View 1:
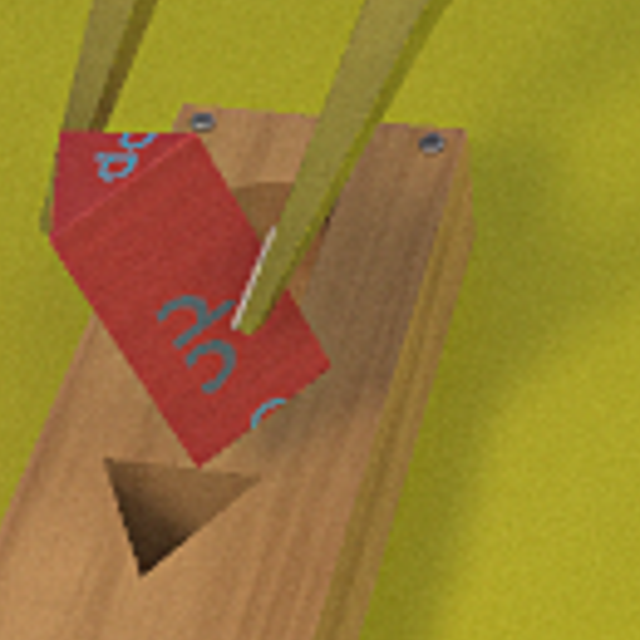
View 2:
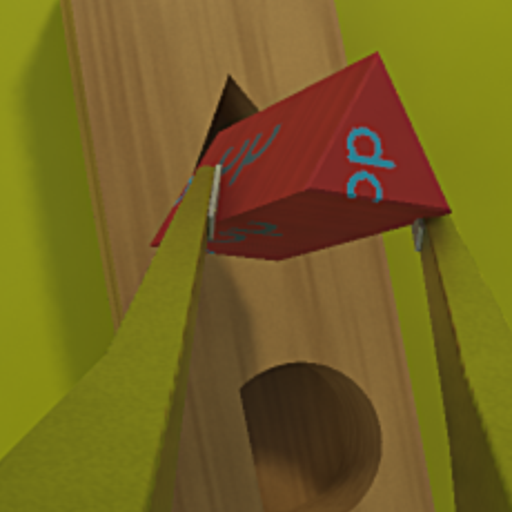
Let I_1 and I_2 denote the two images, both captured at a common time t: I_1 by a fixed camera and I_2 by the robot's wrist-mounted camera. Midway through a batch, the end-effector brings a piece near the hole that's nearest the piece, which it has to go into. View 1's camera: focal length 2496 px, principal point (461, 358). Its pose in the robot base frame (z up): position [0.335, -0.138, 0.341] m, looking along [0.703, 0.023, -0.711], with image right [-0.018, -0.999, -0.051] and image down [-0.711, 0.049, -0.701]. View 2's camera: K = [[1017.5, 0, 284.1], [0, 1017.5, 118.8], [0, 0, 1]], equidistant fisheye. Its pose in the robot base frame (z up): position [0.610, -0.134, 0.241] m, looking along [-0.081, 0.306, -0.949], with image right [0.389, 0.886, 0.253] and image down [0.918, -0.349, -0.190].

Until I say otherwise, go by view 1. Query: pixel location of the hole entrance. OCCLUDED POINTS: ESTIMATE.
(169, 503)
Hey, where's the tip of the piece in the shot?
(244, 397)
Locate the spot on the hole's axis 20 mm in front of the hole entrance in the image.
(151, 416)
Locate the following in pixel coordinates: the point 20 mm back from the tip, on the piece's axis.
(189, 309)
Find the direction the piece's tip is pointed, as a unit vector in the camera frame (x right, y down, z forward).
[0.36, 0.68, 0.64]
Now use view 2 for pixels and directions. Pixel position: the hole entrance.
(243, 149)
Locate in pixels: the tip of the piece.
(215, 213)
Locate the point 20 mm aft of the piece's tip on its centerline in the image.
(272, 191)
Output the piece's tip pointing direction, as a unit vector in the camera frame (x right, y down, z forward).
[-0.53, 0.26, 0.81]
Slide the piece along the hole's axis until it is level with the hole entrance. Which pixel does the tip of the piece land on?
(202, 220)
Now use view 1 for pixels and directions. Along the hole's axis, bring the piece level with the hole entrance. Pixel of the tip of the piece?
(253, 453)
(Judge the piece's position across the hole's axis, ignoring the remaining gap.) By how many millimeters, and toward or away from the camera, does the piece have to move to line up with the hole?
7.3 mm toward the camera.
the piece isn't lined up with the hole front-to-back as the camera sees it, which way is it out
back, away from the camera
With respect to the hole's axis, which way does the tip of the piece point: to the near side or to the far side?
Near side
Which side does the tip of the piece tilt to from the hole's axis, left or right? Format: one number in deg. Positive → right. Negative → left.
+17.3
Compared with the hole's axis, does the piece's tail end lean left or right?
Left
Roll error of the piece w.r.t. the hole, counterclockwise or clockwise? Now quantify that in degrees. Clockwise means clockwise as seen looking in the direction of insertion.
14.1 deg clockwise
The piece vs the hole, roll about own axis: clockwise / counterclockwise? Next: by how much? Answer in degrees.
14.1 deg clockwise
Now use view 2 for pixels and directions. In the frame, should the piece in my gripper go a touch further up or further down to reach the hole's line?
up
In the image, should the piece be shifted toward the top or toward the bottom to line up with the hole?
Toward the top
